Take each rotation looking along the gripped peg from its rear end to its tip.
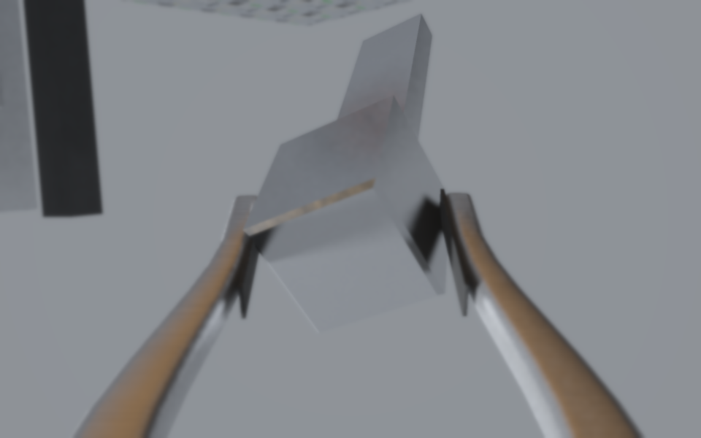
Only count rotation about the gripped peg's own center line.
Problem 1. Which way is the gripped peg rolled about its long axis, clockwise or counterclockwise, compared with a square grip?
Counterclockwise
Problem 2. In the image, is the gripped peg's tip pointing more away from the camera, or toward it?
Away
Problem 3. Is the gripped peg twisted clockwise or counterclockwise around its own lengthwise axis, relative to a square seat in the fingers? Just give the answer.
Counterclockwise
